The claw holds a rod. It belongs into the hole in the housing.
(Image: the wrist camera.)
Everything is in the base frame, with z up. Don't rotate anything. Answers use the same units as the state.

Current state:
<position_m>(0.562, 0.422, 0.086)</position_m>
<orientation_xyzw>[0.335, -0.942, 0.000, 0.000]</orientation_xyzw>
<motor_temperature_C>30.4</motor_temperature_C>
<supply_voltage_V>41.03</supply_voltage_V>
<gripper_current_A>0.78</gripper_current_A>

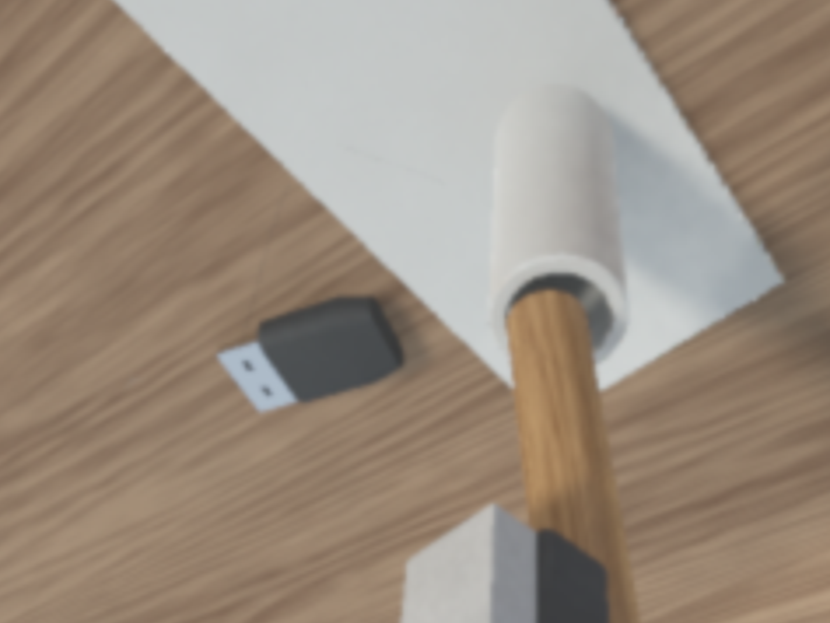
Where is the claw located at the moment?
(0.562, 0.422, 0.086)
